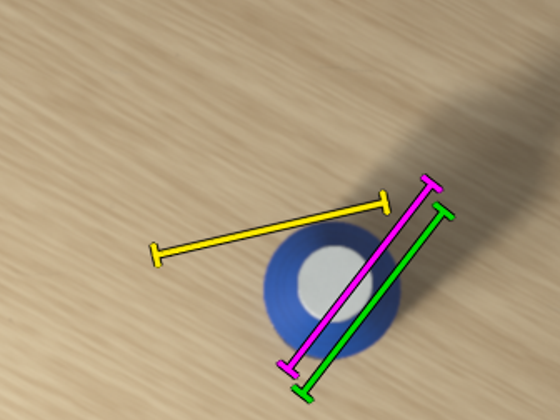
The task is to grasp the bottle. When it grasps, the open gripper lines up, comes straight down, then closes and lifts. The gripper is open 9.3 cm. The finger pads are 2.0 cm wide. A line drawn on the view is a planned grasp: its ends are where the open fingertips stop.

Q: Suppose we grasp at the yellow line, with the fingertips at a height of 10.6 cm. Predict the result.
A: The fingers miss it, and close on air.
